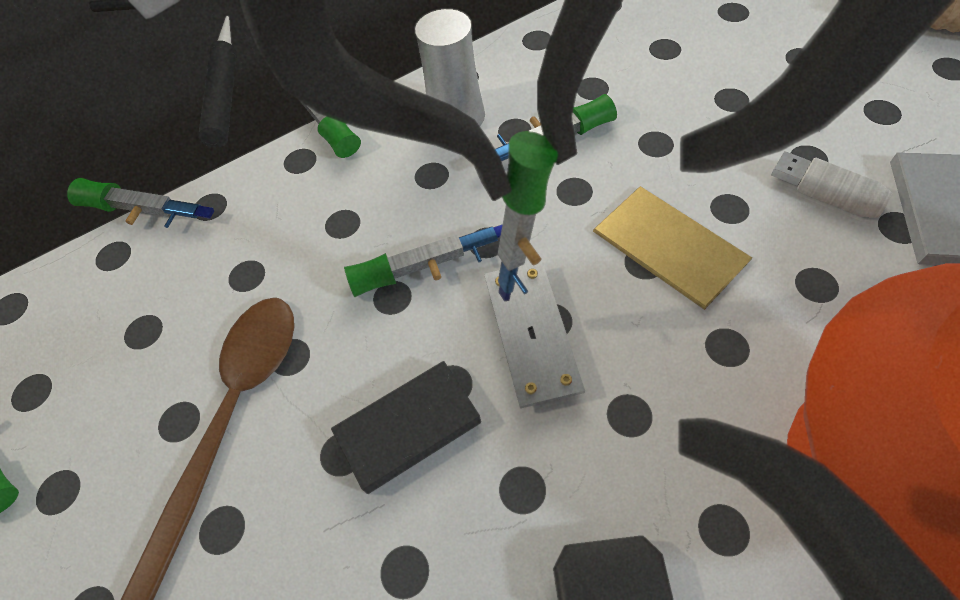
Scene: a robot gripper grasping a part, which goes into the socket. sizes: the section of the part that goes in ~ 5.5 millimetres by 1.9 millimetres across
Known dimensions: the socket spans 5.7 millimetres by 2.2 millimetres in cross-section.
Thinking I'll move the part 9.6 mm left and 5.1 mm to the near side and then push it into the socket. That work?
Not yet. That move goes the wrong way. Swing the part's rear end 9° left, pivoting on its tip. Turn it 17° clockwise, as seen from its rear end. Shift the part 9.6 mm right and 5.1 mm to the near side. Then push it straight in.
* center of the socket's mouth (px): (531, 332)
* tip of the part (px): (503, 296)
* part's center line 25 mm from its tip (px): (511, 254)
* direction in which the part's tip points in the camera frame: [-0.07, 0.53, 0.85]
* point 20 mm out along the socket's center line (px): (531, 307)
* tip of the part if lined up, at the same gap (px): (531, 306)
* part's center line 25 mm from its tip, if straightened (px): (499, 257)
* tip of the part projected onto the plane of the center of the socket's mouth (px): (506, 322)
